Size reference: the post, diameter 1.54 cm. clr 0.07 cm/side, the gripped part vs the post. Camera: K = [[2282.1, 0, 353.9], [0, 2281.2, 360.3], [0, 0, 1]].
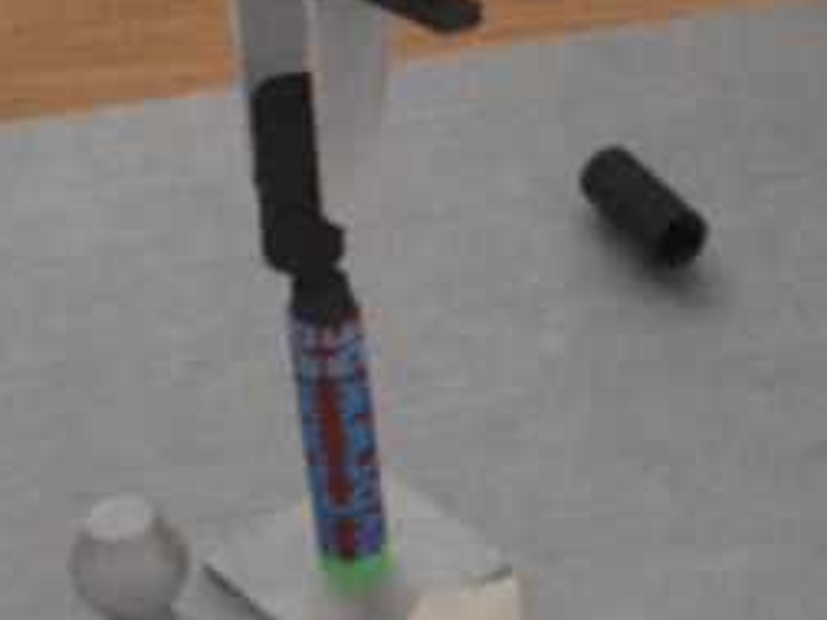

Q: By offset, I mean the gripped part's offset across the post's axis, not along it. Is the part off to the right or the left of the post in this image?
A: The left
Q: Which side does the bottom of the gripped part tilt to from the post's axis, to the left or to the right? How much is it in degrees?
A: 4 deg left
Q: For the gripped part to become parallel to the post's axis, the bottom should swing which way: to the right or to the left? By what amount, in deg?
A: 4 deg right
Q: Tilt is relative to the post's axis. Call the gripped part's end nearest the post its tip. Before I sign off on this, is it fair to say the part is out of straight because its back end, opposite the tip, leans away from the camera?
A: No
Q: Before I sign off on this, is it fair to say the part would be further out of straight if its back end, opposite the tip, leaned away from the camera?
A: No
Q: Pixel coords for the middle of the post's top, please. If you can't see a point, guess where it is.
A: [316, 263]
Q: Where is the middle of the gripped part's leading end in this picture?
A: [303, 250]
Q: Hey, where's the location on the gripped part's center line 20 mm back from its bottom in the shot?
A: [300, 183]
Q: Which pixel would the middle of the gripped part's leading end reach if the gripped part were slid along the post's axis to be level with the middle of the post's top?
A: [304, 260]
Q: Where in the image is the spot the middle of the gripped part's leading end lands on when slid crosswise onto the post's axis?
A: [315, 253]
